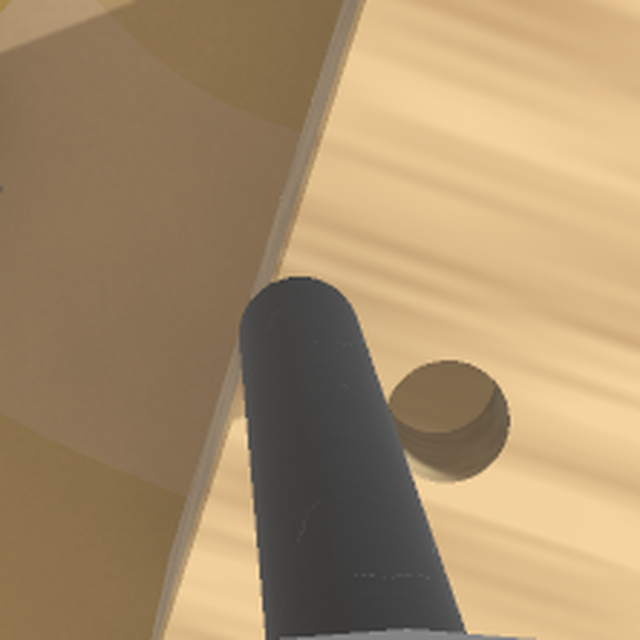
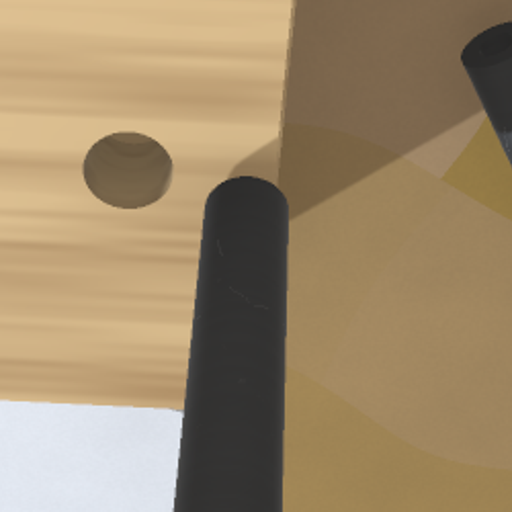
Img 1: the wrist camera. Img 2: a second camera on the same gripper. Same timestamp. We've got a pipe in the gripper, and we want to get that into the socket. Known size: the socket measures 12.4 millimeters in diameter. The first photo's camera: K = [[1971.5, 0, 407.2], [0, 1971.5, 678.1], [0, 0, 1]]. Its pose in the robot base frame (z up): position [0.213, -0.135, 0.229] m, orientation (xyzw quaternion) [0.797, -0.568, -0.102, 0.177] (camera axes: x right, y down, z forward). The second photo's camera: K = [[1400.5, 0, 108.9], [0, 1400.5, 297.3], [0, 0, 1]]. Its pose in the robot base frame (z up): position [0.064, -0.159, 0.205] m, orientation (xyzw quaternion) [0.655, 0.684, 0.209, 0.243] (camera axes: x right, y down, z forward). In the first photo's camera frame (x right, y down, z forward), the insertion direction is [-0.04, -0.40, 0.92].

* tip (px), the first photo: (299, 337)
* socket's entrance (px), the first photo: (446, 422)
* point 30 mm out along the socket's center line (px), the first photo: (467, 522)
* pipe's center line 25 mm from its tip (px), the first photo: (314, 405)
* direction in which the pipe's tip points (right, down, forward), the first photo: [-0.10, -0.38, 0.92]
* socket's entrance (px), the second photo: (128, 171)
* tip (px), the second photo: (246, 211)
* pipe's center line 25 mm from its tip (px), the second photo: (239, 329)
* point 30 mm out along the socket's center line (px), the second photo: (115, 305)
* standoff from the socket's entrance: 2 mm
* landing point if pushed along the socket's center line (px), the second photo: (246, 201)
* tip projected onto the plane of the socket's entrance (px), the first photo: (299, 331)

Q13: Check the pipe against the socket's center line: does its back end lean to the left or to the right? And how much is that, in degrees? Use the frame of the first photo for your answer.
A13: right, 3°

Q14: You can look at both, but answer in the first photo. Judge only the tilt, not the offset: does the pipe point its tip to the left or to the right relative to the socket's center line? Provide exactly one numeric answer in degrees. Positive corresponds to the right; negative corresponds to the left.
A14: -3

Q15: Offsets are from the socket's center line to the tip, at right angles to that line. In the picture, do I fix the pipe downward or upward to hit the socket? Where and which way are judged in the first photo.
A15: Fix it downward in the picture.

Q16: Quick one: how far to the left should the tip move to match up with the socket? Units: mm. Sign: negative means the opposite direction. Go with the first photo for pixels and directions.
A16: -14

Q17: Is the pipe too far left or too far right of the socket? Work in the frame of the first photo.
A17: left

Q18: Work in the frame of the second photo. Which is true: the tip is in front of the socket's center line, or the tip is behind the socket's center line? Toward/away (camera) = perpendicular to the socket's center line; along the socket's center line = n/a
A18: behind

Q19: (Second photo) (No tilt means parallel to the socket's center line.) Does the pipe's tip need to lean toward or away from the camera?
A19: It needs to lean away from the camera.

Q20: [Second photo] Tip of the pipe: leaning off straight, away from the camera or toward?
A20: Toward
